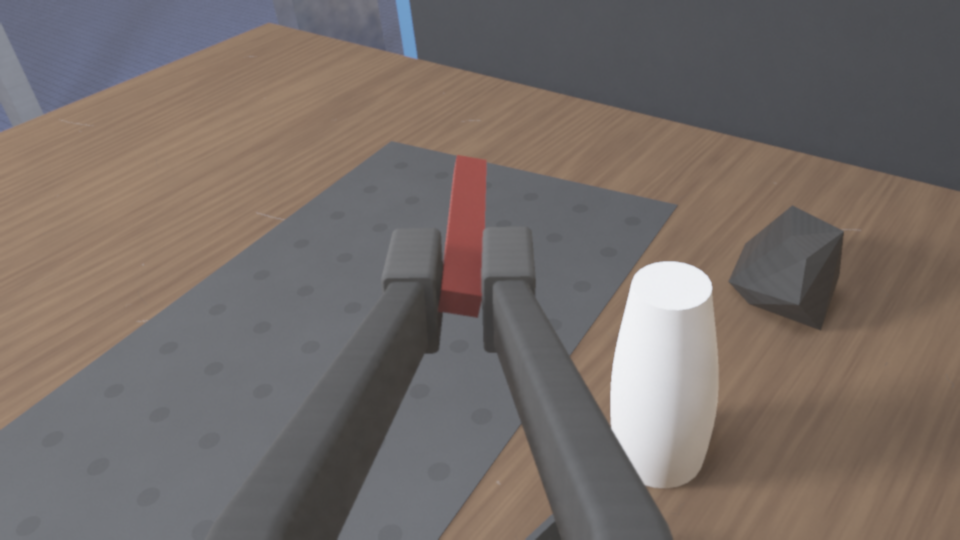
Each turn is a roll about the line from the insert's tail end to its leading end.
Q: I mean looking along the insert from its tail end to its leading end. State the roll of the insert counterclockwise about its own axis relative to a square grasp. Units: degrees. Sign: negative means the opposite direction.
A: -12
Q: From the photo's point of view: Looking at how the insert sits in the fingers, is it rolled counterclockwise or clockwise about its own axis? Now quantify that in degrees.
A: clockwise, 12 degrees
